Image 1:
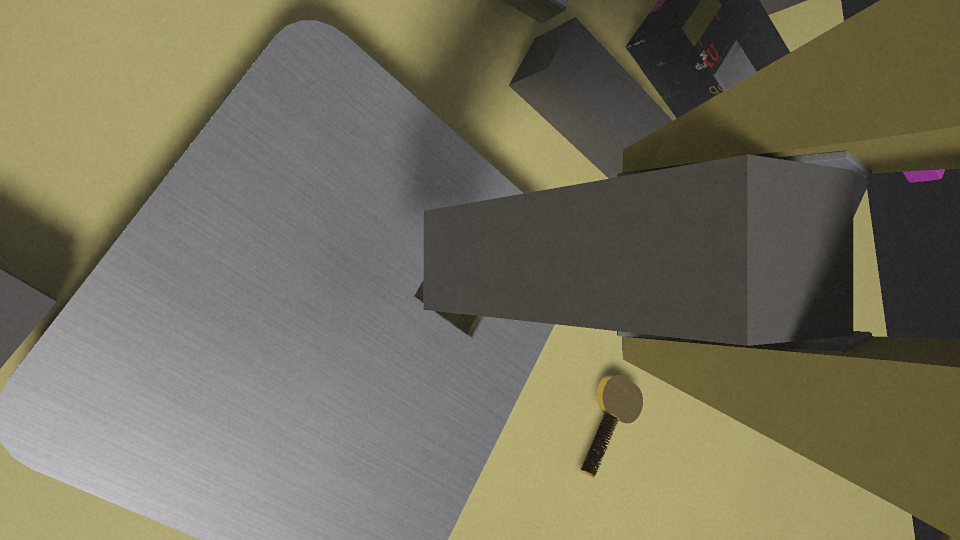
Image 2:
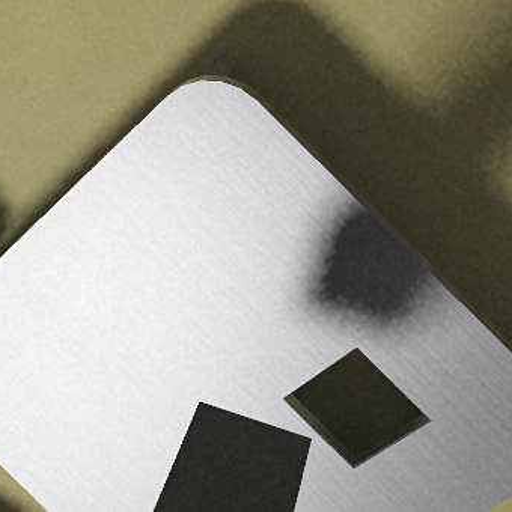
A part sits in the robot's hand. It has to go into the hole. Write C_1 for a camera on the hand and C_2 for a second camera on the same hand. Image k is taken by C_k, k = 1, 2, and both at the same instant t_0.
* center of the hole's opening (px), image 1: (462, 284)
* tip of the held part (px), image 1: (466, 260)
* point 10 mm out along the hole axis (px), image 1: (485, 284)
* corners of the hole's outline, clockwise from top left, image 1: (452, 231), (506, 273), (472, 337), (414, 296)
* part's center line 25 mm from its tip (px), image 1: (549, 258)
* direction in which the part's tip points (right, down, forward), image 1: [-0.53, 0.00, 0.85]
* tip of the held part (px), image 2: (244, 463)
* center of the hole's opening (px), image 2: (355, 409)
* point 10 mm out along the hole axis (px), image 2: (349, 446)
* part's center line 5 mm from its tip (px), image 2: (237, 485)
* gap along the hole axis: 27.2 mm
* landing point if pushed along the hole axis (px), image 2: (275, 362)
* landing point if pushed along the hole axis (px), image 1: (402, 264)
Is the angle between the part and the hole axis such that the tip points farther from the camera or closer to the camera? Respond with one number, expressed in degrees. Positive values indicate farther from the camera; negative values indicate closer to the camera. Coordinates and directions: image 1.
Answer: 1
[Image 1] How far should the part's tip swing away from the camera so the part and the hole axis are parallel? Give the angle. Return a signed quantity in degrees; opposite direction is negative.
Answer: -1
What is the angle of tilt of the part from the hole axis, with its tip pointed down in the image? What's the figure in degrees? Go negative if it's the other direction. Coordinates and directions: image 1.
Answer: -1
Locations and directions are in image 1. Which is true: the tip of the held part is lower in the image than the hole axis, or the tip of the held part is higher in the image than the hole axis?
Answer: higher
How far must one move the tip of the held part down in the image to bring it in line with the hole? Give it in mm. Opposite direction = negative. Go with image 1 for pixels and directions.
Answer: 4.9
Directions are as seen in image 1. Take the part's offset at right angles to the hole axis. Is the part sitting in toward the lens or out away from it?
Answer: in
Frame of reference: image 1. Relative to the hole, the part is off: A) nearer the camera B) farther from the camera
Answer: A
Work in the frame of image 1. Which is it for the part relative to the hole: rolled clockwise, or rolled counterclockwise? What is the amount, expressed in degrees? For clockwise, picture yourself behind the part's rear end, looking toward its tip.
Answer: 34° counterclockwise
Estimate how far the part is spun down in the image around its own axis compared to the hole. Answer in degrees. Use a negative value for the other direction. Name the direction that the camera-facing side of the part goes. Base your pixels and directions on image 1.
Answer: 34
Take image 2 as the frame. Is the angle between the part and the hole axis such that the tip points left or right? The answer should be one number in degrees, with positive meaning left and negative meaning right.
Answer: -1
